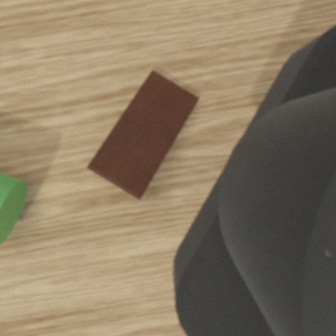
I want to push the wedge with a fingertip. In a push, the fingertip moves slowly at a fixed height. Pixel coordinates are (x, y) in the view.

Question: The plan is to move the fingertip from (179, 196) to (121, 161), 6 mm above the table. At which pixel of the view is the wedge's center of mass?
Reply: (139, 144)

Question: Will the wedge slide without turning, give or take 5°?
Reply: No.
